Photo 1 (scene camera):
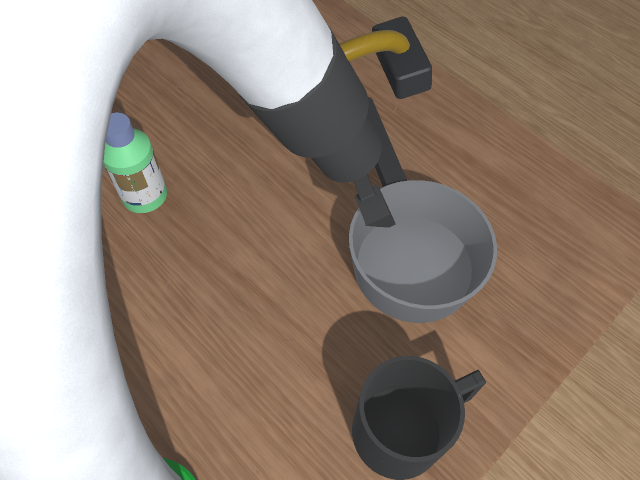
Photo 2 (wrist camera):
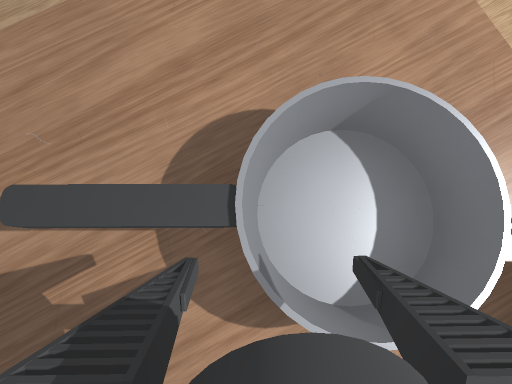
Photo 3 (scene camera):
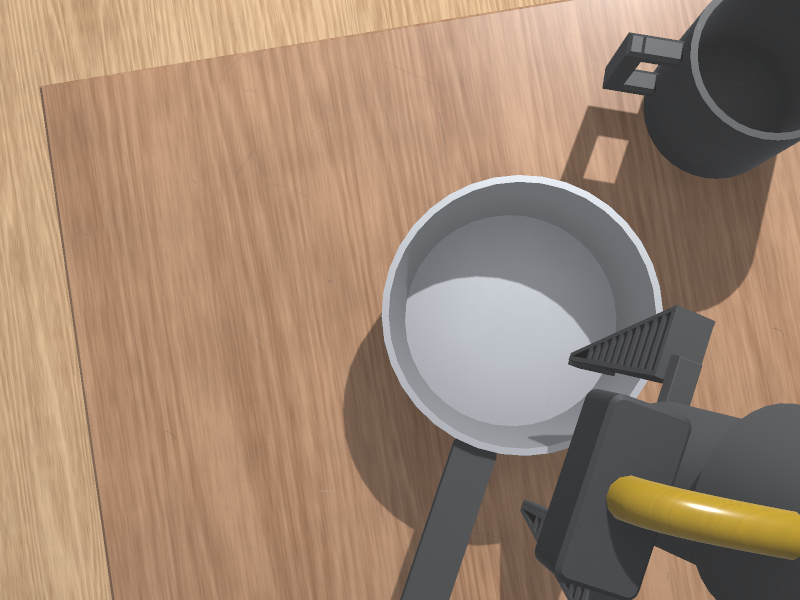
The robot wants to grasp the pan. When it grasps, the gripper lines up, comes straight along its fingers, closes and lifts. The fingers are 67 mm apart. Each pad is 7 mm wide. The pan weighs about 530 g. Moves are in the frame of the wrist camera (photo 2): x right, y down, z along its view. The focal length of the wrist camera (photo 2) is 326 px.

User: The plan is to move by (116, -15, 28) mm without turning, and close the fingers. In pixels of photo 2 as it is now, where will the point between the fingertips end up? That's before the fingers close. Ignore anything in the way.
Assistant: (494, 222)

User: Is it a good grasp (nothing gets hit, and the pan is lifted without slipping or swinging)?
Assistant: No
